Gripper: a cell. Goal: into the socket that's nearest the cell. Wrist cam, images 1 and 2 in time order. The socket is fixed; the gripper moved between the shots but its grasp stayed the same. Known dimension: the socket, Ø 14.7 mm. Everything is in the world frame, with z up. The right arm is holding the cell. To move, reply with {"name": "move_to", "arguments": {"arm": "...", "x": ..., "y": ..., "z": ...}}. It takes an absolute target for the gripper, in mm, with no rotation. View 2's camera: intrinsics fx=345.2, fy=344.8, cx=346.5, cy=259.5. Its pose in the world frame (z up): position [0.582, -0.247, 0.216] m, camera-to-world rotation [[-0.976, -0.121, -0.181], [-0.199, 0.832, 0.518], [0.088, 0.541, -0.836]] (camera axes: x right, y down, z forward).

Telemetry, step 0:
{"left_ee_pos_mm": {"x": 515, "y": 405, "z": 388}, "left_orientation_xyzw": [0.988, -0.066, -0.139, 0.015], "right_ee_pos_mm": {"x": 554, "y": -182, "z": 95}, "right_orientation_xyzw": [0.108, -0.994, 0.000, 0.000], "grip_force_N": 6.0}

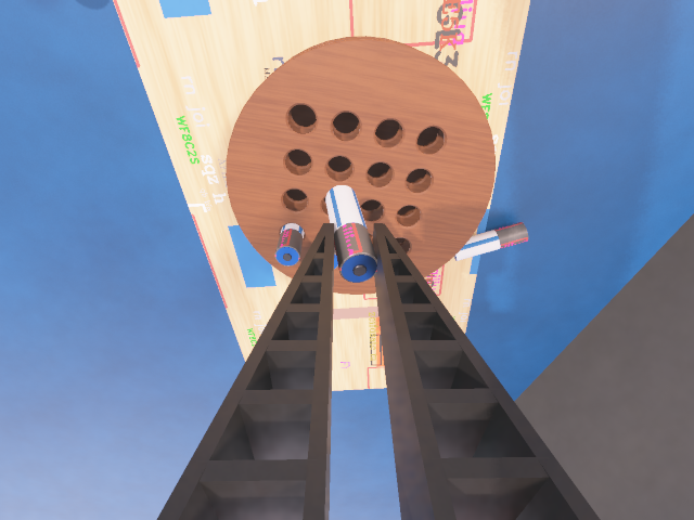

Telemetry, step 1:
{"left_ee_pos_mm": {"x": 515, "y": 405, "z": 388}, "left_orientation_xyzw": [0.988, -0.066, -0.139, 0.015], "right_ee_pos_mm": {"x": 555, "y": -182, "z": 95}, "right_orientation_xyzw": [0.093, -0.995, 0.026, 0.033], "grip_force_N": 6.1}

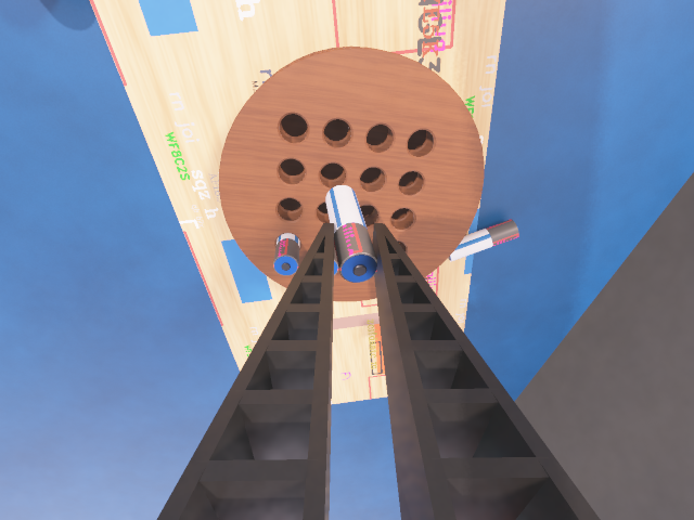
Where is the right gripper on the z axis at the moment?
95 mm
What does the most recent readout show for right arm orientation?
[0.093, -0.995, 0.026, 0.033]
